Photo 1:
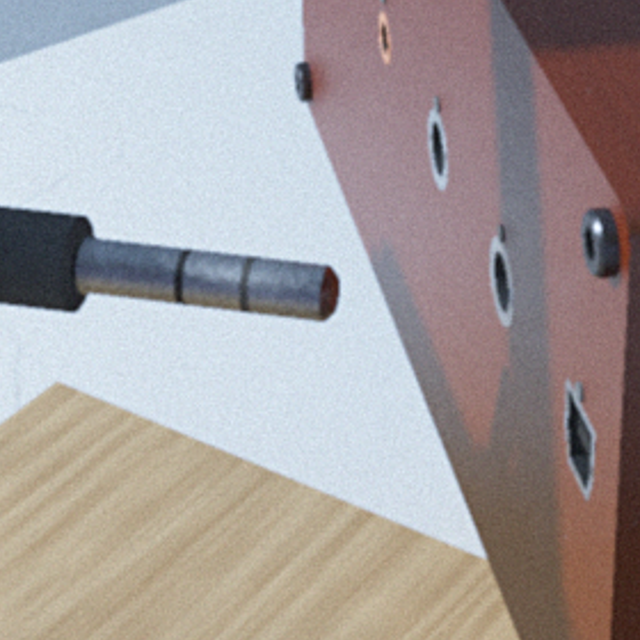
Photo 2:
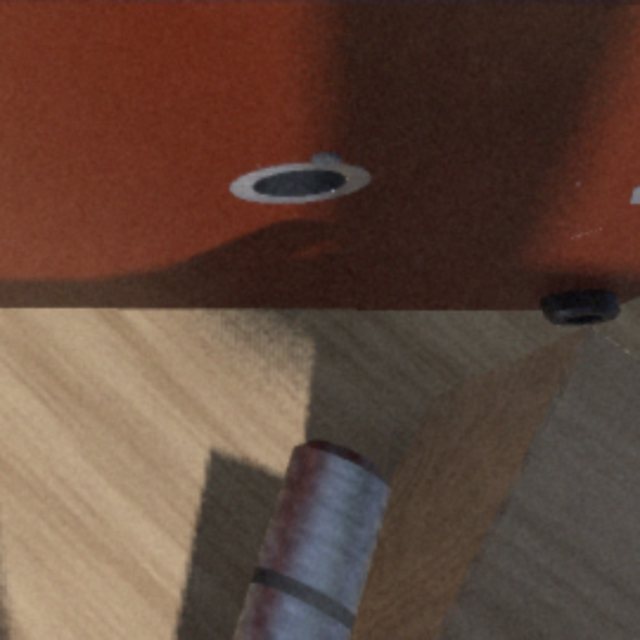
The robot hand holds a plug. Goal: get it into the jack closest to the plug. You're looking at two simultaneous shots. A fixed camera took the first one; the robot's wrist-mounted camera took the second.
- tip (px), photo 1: x=335, y=294
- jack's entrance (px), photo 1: x=501, y=281
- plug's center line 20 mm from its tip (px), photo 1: x=162, y=274
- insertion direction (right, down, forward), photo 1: [0.99, -0.09, 0.12]
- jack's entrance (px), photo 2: x=299, y=183
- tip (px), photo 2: x=345, y=456
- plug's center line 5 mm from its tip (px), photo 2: x=323, y=530
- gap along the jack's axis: 0.0185 m
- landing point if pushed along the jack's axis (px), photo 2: x=296, y=181
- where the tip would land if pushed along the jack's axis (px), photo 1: x=501, y=276
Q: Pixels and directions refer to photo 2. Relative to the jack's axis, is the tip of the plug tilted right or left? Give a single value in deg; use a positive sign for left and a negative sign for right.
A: -26
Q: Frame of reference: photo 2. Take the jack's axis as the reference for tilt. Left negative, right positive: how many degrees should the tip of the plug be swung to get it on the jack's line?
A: -26°
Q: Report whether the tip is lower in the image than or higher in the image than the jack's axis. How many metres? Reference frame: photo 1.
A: 0.0006 m higher
